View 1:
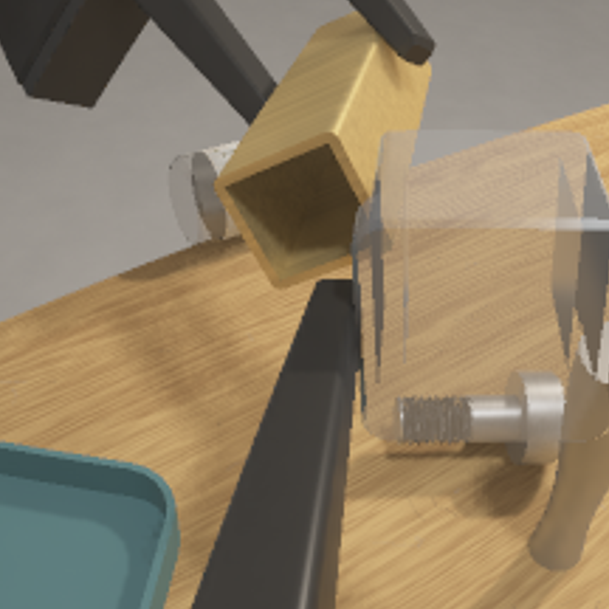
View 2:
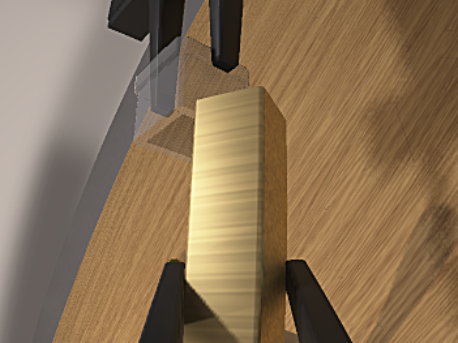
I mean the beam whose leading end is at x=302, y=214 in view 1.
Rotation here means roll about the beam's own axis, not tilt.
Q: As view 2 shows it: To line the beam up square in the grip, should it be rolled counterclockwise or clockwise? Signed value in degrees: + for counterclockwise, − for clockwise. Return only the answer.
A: -27

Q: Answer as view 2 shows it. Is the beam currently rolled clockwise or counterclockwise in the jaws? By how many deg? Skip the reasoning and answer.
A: 27 degrees counterclockwise
